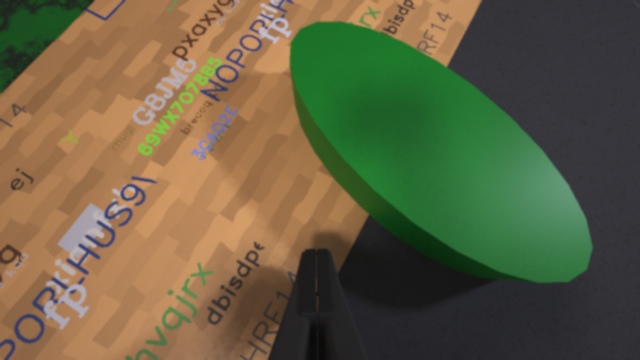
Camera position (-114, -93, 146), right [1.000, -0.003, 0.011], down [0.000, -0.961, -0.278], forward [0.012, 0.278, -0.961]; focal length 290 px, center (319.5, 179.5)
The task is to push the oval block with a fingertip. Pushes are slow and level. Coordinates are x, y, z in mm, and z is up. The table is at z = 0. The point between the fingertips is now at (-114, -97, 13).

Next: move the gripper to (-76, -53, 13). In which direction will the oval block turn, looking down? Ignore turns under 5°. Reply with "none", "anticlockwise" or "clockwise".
none

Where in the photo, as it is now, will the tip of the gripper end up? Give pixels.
(395, 175)

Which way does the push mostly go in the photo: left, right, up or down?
up

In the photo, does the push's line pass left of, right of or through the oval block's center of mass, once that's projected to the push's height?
Through it

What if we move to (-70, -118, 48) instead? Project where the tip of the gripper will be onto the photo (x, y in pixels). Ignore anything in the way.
(461, 347)

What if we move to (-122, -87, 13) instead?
(298, 250)
